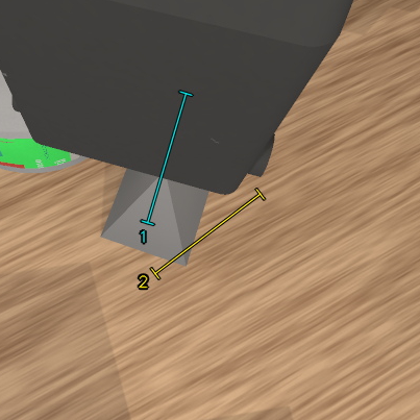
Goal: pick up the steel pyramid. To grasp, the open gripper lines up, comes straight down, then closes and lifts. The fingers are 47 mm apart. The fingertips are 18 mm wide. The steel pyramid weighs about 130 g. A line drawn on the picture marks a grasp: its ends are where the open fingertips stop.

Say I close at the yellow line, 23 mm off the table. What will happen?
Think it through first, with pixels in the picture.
Open fingertips: (155, 273) and (260, 194)
Way in: clear.
Between the pads: nothing. They close 3 mm to the side of it.
Answer: The fingers miss it, and close on air.
